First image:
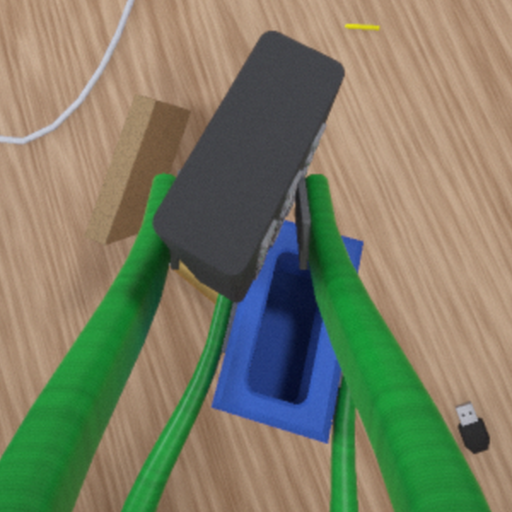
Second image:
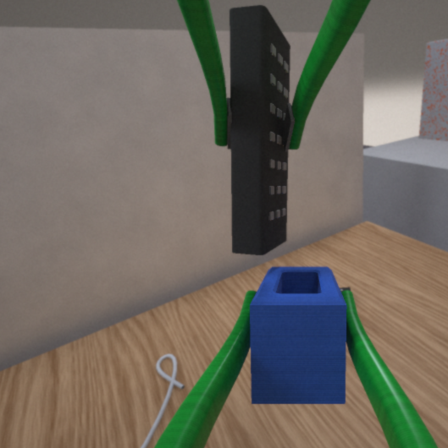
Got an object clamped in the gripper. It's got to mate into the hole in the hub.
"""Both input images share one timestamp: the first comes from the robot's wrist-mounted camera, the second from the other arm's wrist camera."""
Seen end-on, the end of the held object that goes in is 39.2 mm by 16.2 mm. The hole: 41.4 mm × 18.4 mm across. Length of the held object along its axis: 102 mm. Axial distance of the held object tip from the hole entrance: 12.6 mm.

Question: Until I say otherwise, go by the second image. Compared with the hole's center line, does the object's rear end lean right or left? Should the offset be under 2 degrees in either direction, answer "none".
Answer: none
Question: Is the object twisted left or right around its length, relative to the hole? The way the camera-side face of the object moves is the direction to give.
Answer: left
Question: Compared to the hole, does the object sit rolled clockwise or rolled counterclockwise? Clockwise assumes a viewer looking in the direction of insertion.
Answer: clockwise
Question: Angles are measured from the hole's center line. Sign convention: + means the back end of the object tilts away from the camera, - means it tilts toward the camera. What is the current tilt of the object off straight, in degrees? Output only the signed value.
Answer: -4
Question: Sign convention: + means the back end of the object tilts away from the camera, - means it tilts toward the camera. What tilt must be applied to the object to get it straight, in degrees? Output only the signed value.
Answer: +4
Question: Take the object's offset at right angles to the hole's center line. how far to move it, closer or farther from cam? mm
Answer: closer, 21.9 mm
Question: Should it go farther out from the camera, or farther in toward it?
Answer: Farther in toward the camera, 21.9 mm.
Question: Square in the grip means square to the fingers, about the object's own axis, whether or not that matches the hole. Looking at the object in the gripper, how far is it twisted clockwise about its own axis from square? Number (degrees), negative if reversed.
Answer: 28
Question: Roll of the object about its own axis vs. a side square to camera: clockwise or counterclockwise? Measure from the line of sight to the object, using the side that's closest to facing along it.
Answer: clockwise
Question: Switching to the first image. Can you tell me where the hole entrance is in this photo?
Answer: [291, 323]
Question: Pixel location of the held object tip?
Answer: [248, 232]
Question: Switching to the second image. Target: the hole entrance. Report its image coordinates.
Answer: [299, 279]
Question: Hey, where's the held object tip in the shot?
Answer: [261, 246]
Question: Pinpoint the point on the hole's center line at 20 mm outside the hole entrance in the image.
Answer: [299, 235]
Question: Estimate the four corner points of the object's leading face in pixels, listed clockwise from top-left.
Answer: [230, 252], [260, 238], [287, 240], [263, 255]
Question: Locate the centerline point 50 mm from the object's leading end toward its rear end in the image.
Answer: [262, 146]
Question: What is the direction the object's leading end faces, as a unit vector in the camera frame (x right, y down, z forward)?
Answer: [-0.03, 0.99, 0.16]
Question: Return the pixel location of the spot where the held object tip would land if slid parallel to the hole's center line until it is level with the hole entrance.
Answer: [262, 269]
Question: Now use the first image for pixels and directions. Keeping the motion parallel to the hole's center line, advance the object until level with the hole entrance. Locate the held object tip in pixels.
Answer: [248, 240]
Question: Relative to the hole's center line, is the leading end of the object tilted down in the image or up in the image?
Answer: up
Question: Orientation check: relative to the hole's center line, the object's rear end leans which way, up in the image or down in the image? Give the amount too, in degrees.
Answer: down, 4 degrees
